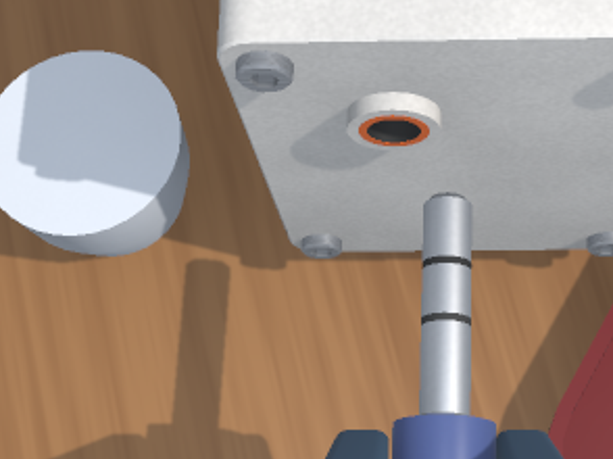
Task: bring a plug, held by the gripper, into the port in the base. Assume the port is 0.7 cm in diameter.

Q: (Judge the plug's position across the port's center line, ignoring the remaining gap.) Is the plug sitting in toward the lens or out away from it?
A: out
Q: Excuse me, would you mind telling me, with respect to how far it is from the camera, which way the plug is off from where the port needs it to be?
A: Too far from the camera
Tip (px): (447, 198)
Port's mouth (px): (393, 131)
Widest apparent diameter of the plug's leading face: 34 px
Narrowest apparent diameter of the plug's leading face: 13 px
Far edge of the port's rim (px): (394, 142)
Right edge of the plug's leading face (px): (464, 199)
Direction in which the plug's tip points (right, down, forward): [0.02, -0.95, 0.32]
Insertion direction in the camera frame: [0.01, -0.95, 0.32]
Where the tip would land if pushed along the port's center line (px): (447, 152)
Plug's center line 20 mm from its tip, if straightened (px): (448, 346)
